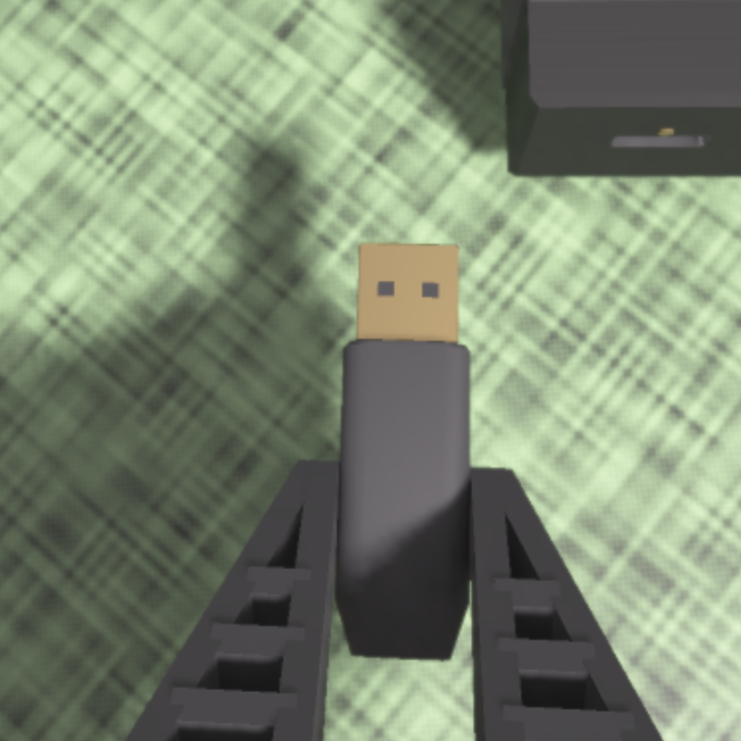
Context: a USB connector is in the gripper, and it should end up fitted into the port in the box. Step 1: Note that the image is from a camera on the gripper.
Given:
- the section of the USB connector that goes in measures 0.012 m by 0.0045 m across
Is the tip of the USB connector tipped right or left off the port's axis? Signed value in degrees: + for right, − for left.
1
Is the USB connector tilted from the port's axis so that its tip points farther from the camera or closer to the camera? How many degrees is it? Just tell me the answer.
2 degrees farther
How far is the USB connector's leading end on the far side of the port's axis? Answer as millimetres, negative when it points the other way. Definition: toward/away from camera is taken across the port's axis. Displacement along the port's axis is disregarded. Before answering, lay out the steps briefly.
Tip at [408, 247], port at [658, 141]
Gap along the axis ≈ 19.5 mm
Pushed straight in, it lands at [408, 94]
Its miss has a component of 55.2 px closer to the camera
Scale that way ≈ 2.18 px/mm
Offset = 55.2 / 2.18 = 25.3 mm
Final answer: -25.3
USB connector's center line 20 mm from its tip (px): [405, 412]
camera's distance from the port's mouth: 18.9 cm
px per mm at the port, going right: 7.4
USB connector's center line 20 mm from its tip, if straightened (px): [409, 413]
